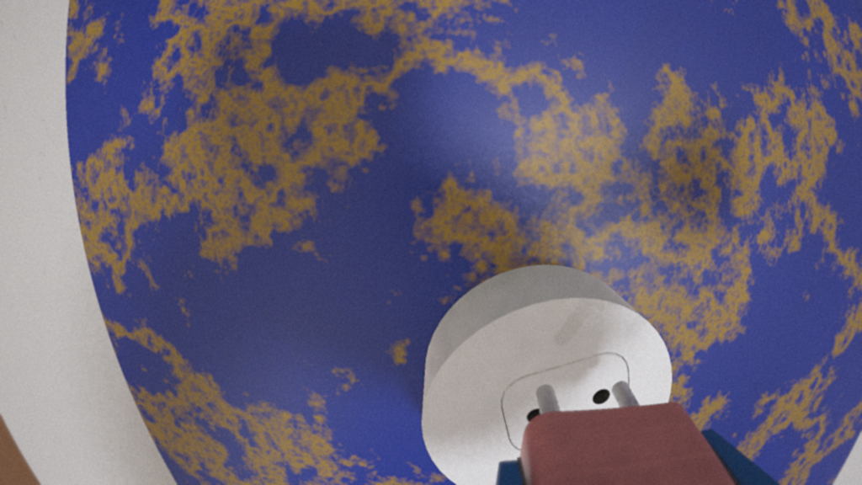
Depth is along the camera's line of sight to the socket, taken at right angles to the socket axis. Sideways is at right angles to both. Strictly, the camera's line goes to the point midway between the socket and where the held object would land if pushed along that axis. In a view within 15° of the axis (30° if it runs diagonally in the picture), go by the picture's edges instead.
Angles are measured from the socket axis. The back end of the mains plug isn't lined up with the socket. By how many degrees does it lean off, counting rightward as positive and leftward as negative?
-4°
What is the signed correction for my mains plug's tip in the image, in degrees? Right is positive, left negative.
-4°
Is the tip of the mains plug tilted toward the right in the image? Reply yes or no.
yes
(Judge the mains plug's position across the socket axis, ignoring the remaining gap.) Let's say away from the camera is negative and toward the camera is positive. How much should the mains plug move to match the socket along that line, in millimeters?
-12.0 mm
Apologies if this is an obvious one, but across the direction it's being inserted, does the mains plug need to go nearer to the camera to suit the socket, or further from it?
further
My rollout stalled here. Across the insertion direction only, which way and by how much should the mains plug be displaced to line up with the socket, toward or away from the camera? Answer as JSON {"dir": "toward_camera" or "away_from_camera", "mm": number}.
{"dir": "away_from_camera", "mm": 12.0}
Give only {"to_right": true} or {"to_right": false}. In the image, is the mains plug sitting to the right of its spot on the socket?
{"to_right": true}
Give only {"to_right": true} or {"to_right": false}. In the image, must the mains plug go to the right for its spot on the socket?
{"to_right": false}
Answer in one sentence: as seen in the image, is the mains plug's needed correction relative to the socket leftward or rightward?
Its needed correction is leftward.
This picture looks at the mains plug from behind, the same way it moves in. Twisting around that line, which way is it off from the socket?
Clockwise.
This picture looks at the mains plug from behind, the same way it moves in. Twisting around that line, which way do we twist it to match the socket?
Counterclockwise.
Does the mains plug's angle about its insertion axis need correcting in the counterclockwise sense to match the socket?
Yes.
